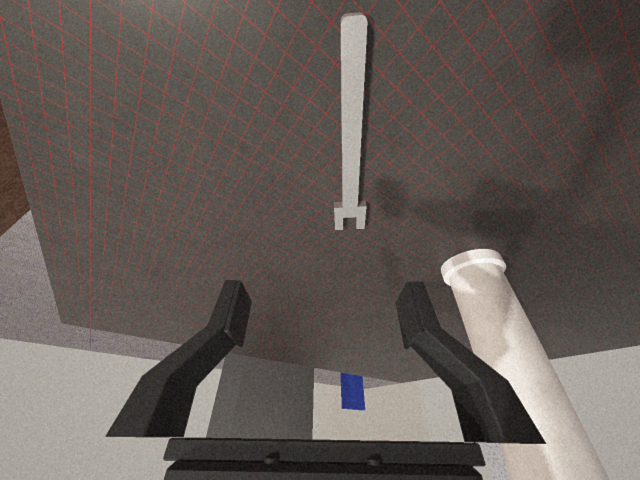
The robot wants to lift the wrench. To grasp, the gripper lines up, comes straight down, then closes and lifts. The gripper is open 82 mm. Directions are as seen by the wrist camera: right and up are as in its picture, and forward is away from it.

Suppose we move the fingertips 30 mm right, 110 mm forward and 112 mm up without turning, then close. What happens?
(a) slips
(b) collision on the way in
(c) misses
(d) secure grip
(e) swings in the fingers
d

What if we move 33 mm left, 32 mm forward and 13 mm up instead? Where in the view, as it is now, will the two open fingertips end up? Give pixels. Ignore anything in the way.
(212, 262) and (334, 262)

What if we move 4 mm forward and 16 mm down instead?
(249, 319) and (398, 320)

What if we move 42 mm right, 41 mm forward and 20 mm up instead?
(324, 250) and (440, 251)

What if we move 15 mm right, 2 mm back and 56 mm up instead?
(274, 186) and (429, 186)

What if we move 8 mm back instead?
(242, 294) and (405, 295)

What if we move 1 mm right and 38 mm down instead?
(248, 361) and (401, 363)

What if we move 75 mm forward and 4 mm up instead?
(273, 268) and (370, 268)

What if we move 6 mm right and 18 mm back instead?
(247, 299) and (425, 301)
